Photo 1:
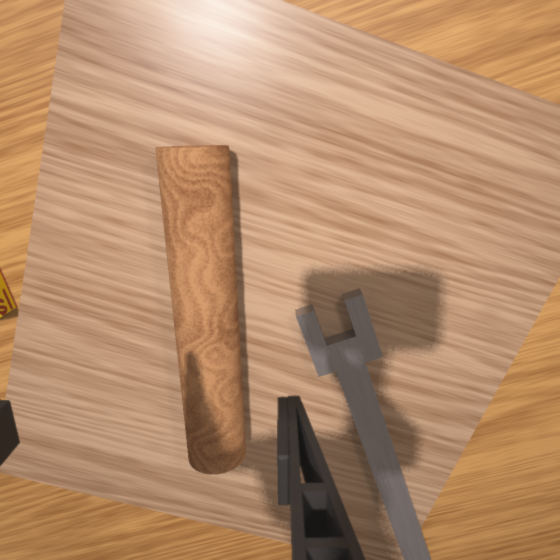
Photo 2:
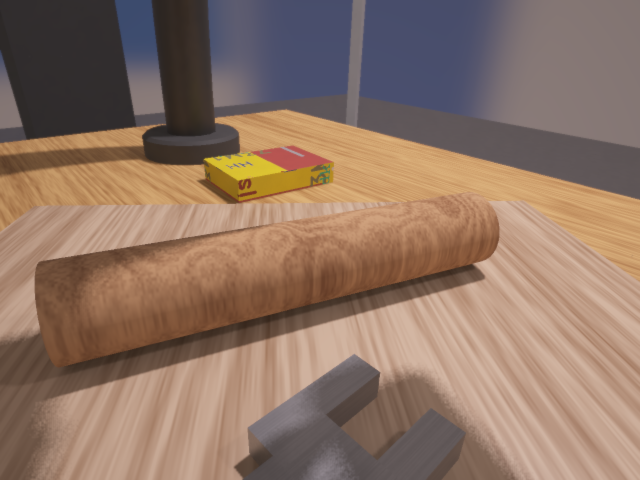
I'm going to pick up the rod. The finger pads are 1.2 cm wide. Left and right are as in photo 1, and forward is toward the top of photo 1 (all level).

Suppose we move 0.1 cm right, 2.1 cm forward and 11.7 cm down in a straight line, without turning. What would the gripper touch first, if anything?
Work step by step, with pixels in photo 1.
Path of the gripper's tip: [147, 419] to [214, 228]
Height above the table: 17.3 cm to 5.6 cm
Nothing is in the way.
Answer: Nothing
